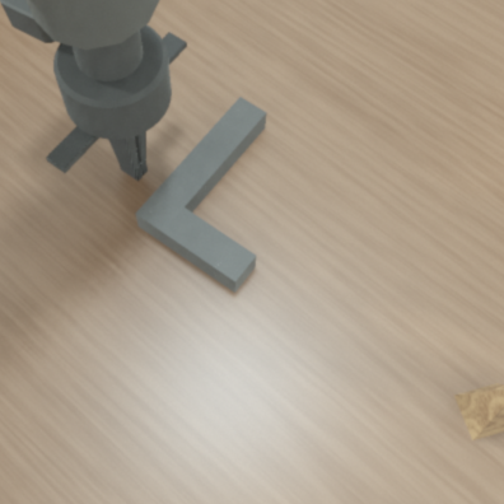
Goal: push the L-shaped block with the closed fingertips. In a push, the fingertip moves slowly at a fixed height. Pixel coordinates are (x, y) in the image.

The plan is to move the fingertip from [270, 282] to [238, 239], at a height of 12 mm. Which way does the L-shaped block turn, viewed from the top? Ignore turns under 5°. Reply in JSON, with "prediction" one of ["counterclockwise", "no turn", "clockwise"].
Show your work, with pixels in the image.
In the image, it goes mostly up.
The center of mass is at [205, 195].
The push's line passes through the center of mass.
Pushing up, through the center of mass, slides it with almost no turn.
Answer: {"prediction": "no turn"}
